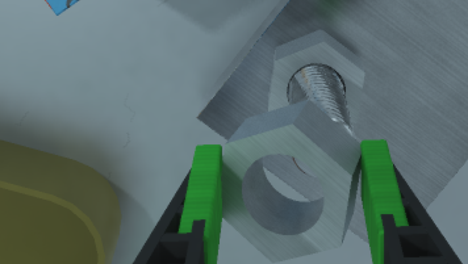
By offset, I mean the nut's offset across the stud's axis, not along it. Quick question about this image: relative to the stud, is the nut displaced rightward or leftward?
It's displaced leftward.
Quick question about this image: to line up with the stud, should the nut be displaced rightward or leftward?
It should be displaced rightward.
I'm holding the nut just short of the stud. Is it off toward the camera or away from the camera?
It's off toward the camera.
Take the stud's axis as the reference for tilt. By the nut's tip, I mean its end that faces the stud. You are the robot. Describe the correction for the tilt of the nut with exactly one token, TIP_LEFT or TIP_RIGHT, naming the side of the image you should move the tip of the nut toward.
TIP_LEFT
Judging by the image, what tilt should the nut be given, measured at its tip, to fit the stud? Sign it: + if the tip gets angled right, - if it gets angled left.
-15.8°
